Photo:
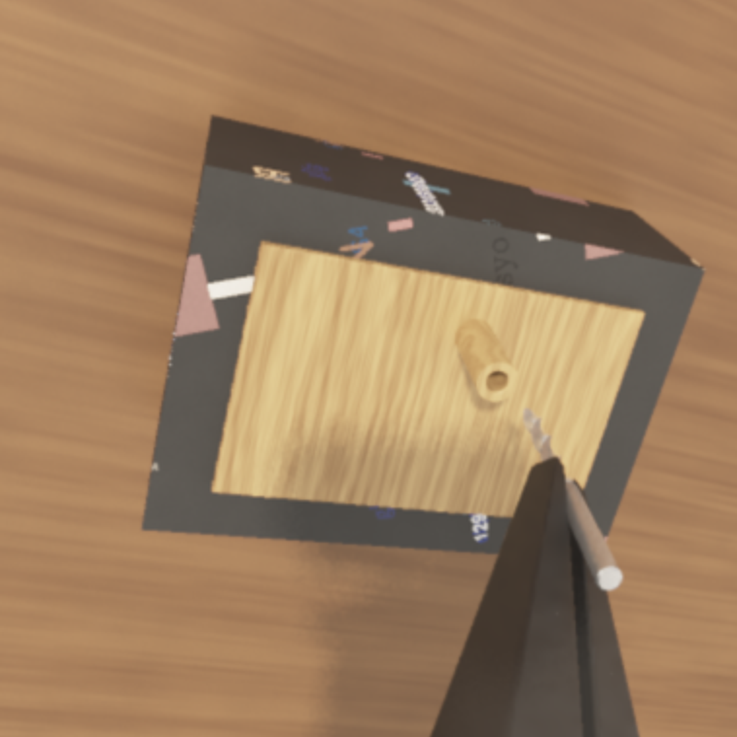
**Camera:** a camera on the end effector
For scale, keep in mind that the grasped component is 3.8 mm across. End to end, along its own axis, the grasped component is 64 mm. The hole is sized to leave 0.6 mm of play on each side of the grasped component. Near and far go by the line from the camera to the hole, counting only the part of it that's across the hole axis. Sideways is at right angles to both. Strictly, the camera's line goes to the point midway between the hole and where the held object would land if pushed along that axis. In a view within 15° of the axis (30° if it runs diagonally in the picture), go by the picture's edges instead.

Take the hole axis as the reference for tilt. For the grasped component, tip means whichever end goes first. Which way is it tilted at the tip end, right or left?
right

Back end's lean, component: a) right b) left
b

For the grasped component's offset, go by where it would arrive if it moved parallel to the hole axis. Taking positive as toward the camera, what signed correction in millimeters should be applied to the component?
+5.2 mm

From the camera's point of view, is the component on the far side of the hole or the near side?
The far side

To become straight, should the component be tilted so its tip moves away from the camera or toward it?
It should be tilted so its tip moves toward the camera.

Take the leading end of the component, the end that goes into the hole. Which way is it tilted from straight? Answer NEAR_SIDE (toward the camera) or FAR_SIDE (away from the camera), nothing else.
FAR_SIDE

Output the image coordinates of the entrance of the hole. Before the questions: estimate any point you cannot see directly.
(497, 382)

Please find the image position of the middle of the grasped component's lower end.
(530, 414)

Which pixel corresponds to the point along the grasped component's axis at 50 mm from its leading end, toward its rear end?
(586, 532)

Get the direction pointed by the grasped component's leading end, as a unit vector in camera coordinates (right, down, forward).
[-0.20, -0.28, 0.94]

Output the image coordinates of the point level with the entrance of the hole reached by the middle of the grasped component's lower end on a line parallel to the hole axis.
(518, 394)

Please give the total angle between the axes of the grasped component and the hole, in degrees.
10°
